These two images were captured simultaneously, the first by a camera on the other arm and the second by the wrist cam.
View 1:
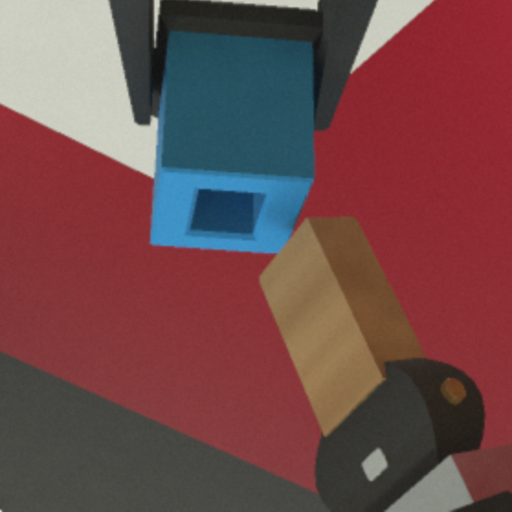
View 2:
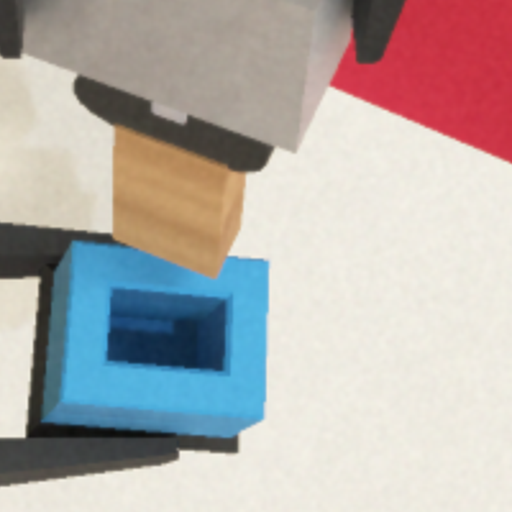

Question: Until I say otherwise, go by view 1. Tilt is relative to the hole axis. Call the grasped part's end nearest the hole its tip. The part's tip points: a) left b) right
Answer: a

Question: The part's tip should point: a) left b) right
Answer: b

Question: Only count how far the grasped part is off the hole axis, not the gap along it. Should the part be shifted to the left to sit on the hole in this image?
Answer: Yes

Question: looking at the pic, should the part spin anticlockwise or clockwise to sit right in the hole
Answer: anticlockwise

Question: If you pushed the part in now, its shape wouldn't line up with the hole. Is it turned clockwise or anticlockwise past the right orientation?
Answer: It's turned clockwise past it.

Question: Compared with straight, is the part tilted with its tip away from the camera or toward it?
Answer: It's tilted with its tip away from the camera.

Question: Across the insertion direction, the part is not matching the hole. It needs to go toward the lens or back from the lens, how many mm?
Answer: Toward the lens, 1 mm.

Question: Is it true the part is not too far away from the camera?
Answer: No

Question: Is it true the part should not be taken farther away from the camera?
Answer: Yes
